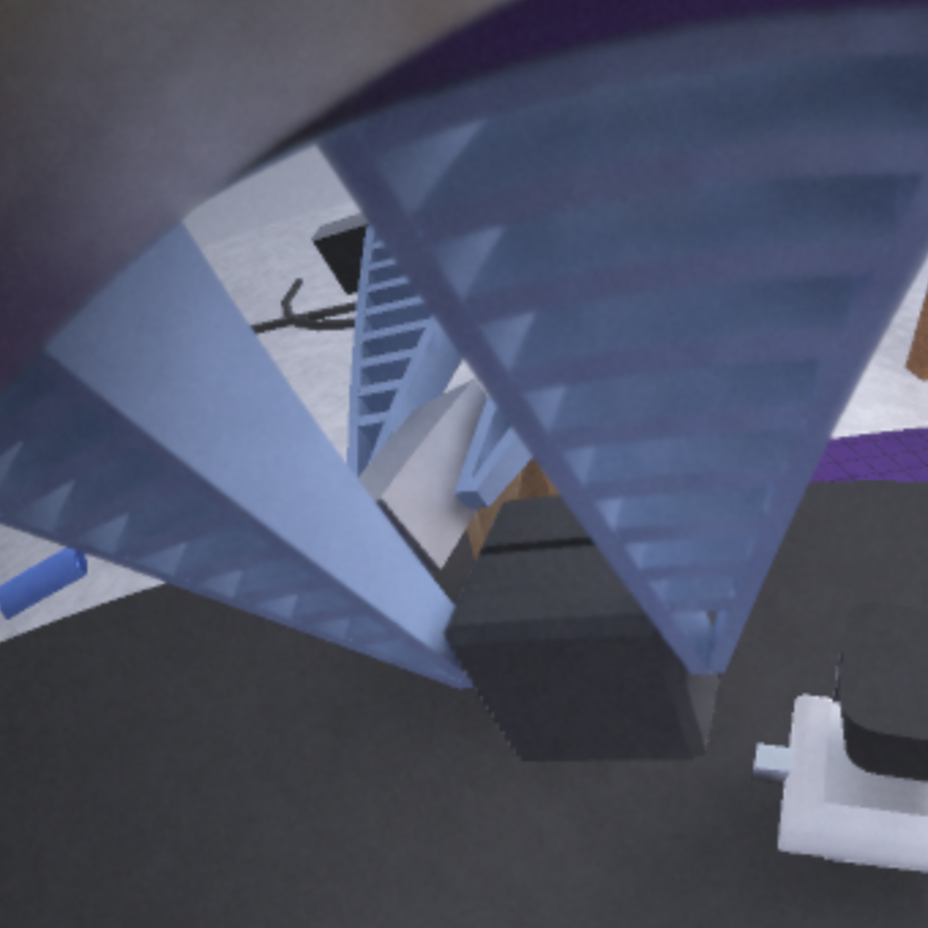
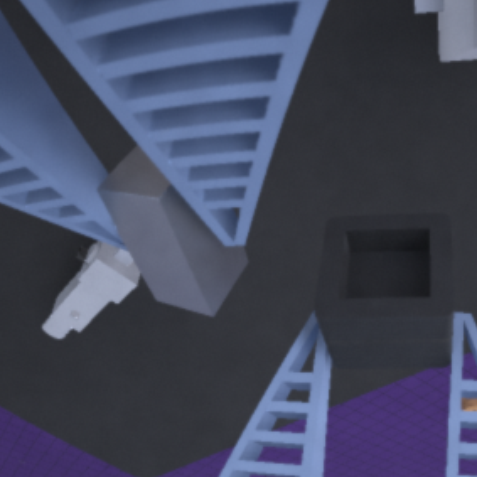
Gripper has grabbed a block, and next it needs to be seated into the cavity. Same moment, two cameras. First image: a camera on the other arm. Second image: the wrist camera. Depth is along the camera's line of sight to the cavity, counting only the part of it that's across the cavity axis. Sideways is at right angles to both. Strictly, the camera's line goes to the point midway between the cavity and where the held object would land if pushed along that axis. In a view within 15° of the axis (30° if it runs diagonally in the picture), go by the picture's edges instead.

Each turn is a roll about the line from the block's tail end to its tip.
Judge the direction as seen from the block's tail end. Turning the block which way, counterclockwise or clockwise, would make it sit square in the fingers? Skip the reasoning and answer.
counterclockwise

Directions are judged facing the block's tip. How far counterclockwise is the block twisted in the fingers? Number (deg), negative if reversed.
+18

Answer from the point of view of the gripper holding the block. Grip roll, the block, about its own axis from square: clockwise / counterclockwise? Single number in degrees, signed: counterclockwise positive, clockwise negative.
-18

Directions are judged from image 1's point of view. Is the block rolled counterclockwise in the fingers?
yes
